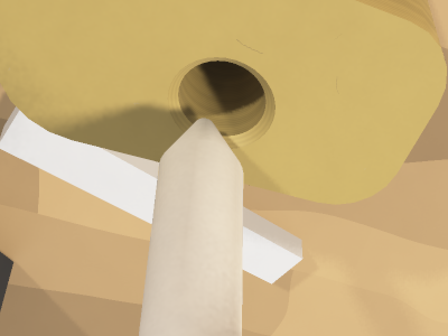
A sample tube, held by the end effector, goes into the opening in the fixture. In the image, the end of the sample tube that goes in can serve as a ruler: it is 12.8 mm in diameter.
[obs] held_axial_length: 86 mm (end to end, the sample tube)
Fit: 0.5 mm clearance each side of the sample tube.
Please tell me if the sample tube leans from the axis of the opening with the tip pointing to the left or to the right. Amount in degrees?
0°

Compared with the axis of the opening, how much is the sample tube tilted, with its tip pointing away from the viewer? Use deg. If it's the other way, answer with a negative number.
0

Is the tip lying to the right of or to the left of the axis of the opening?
left

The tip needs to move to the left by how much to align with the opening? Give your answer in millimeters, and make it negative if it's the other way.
-2.6

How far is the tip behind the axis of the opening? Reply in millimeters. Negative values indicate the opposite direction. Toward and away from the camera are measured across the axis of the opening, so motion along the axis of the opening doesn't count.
4.1

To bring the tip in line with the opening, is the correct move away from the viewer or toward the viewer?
toward

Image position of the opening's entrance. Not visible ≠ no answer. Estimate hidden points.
x=222, y=106

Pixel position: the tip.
x=204, y=126

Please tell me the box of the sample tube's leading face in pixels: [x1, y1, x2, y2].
[194, 118, 214, 134]

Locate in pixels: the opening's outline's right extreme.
x=265, y=111

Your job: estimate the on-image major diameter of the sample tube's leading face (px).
20 px

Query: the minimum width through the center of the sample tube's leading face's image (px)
16 px

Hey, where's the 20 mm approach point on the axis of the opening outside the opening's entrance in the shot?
x=218, y=193

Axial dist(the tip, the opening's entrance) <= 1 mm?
yes

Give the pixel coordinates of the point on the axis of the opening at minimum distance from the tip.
x=222, y=106

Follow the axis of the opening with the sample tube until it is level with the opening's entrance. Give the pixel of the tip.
x=204, y=125
